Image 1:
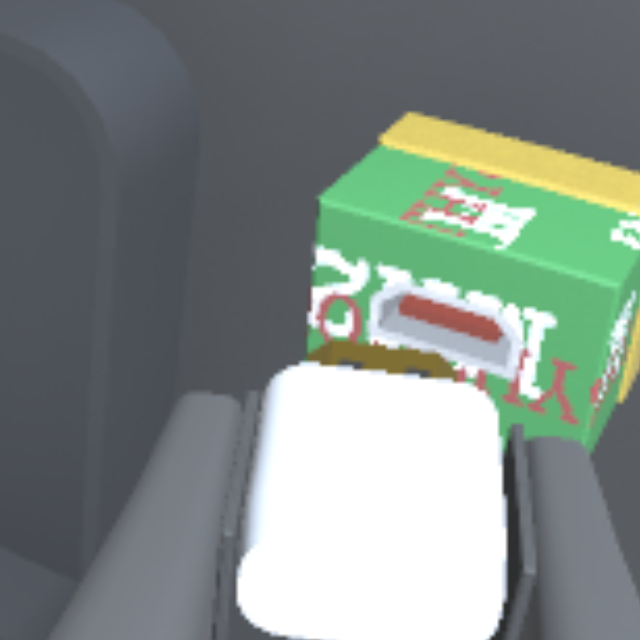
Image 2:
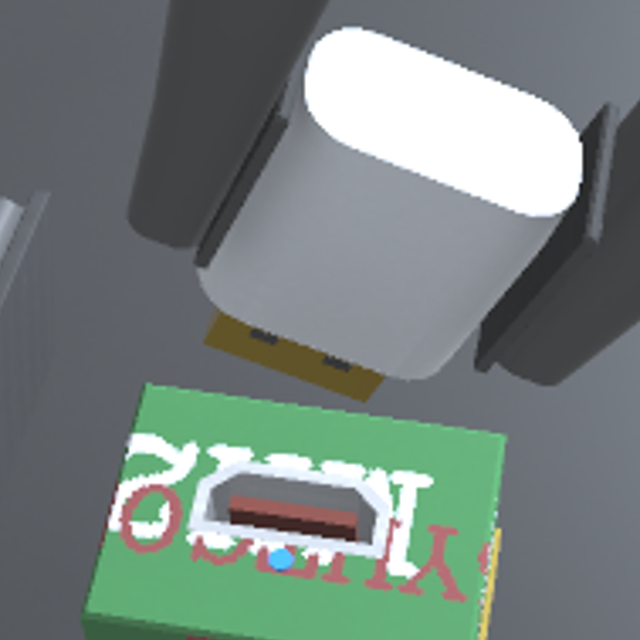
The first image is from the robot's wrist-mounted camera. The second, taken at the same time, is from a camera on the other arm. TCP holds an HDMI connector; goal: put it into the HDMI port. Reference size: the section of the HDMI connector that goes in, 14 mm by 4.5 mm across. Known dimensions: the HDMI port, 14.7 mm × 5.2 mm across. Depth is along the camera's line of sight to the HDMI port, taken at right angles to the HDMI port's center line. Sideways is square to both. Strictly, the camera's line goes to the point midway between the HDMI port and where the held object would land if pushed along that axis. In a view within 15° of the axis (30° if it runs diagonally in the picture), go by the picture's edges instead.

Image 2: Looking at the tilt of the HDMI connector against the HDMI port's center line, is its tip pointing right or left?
Left

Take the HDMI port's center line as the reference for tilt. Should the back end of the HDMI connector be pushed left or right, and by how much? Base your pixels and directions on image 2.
Left, 20°

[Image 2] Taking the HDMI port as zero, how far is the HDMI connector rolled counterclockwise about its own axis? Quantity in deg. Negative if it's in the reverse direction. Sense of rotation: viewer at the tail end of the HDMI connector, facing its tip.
-1

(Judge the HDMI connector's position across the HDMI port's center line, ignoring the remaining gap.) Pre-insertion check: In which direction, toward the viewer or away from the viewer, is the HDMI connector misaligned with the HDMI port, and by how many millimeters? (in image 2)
Away from the viewer, 4.4 mm

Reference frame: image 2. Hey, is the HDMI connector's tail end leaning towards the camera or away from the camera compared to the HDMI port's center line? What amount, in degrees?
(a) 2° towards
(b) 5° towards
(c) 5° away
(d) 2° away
b
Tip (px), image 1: (382, 364)
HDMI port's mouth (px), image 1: (445, 326)
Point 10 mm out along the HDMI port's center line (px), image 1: (410, 369)
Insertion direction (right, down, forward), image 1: [0.47, -0.53, 0.71]
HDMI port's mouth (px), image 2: (292, 506)
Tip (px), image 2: (289, 352)
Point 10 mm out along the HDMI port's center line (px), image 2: (288, 447)
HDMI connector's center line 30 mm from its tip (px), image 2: (430, 145)
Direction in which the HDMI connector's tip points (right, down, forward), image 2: [-0.33, 0.45, 0.83]
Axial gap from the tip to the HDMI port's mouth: 17.5 mm
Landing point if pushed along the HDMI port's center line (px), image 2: (296, 462)
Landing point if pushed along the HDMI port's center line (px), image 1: (446, 288)
